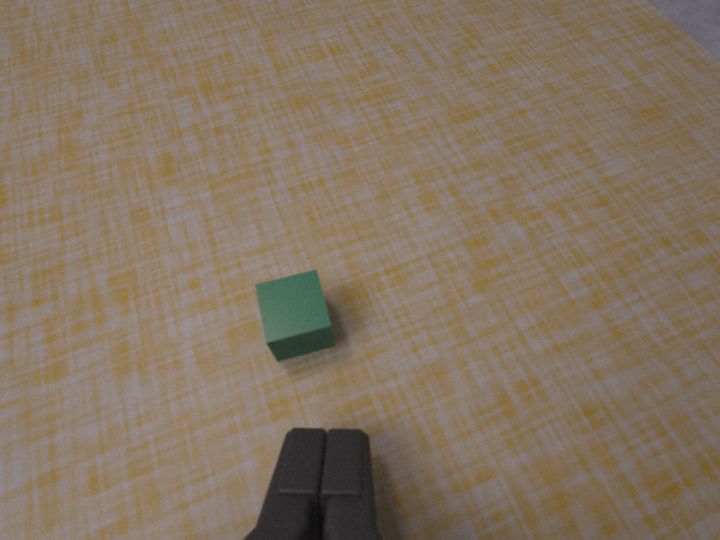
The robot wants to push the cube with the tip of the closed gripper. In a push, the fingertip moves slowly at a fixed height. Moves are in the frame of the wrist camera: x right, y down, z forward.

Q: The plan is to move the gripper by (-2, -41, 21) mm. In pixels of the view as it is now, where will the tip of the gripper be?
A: (325, 306)

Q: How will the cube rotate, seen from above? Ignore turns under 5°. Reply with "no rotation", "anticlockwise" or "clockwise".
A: anticlockwise

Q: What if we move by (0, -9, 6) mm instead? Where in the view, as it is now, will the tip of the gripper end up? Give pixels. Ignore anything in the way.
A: (329, 416)
